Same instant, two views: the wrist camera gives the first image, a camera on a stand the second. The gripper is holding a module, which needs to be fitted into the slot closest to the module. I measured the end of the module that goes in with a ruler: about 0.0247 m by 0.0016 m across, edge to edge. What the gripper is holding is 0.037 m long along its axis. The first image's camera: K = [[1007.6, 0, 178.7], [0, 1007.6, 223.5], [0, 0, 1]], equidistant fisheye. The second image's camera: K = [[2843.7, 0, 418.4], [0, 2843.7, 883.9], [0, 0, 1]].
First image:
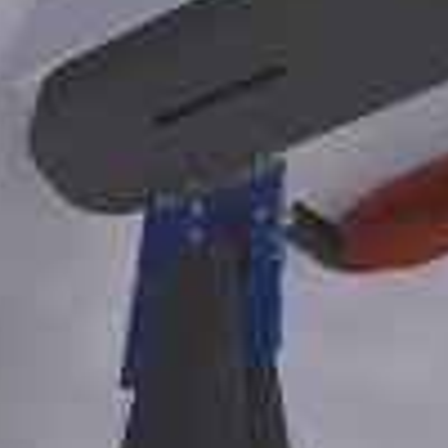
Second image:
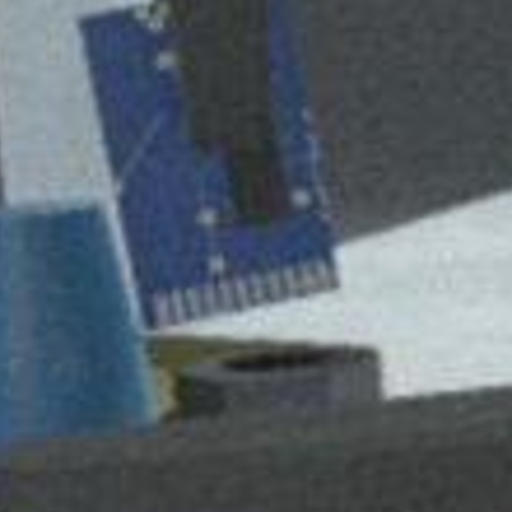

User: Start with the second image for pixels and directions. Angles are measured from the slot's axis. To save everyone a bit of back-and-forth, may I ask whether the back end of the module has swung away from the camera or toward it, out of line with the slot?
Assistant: Toward
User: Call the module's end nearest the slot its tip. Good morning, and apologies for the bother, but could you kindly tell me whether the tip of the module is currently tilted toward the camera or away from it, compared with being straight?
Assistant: Away
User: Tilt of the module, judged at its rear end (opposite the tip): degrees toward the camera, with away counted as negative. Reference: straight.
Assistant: 5°
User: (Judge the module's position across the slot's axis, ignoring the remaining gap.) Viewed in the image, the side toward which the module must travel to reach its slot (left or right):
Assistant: Right
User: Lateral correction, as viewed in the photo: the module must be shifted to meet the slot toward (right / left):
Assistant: Right
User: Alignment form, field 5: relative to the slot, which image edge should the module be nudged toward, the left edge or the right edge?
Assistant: Right edge
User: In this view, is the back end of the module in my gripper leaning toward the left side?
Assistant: Yes
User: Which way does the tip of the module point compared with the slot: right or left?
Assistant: Right
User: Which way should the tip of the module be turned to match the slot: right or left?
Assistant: Left
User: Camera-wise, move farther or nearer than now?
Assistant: Farther
